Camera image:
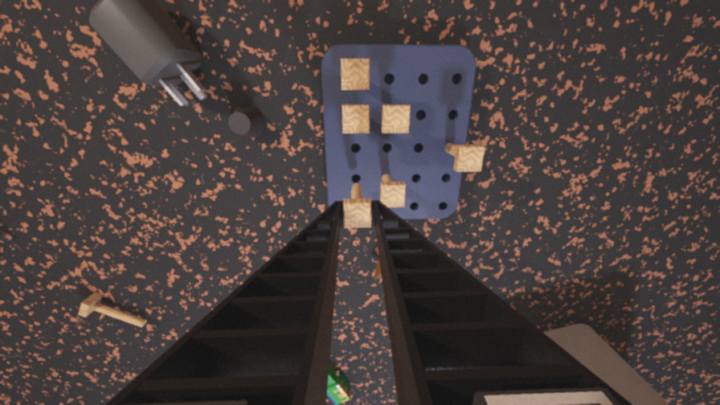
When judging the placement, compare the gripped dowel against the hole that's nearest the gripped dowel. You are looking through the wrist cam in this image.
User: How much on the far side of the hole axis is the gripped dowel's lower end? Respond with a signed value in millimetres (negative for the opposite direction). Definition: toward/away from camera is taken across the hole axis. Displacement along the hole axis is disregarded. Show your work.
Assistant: Leading end at (356, 187), hole at (356, 178)
Gap along the axis ≈ 11.1 mm
Pushed straight in, it lands at (356, 182)
Its miss has a component of 3.7 px away from the camera
Scale that way ≈ 1.54 px/mm
Offset = 3.7 / 1.54 = 2.4 mm
So: 2.4
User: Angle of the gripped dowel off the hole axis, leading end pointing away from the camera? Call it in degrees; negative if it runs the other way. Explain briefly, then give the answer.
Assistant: Leading end at (356, 187)
30 mm back along its center line: (357, 205)
If it were straight, that would be at (356, 206)
The difference has a component of 0.2 px toward the camera
At about 1.89 px/mm, that's 0.2 / 1.89 = 0.1 mm
Its rear end leans asin(0.1 / 30) = 0° that way
So: 0
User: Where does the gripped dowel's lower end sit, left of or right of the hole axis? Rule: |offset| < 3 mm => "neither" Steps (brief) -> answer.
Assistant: Leading end at (356, 187), hole at (356, 178)
Gap along the axis ≈ 11.1 mm
Pushed straight in, it lands at (356, 182)
Its miss has a component of 0.1 px right
Scale that way ≈ 1.6 px/mm
Offset = 0.1 / 1.6 = 0.1 mm
So: neither
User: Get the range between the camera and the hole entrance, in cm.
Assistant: 17.8 cm
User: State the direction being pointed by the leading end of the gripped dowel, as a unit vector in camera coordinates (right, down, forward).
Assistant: [-0.03, -0.37, 0.93]
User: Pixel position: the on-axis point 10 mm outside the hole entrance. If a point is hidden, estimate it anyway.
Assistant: (356, 183)
